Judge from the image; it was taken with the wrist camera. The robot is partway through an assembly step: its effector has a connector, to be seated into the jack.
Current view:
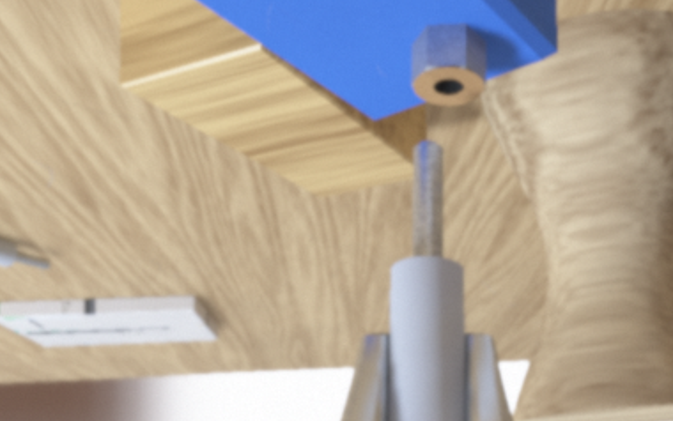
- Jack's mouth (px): (448, 86)
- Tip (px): (428, 146)
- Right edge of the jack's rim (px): (464, 87)
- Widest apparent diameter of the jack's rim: 31 px
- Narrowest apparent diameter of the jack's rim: 17 px
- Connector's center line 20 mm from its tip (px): (427, 285)
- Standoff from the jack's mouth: 9 mm
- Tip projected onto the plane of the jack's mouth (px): (429, 85)
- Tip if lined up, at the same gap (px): (448, 147)
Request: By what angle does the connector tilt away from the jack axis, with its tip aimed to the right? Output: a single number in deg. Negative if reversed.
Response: 0
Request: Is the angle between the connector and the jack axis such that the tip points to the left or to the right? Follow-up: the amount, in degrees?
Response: 0 deg
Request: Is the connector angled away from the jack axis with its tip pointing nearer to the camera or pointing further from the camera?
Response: Further
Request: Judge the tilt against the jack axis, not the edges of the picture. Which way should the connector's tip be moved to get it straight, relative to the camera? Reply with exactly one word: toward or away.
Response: toward
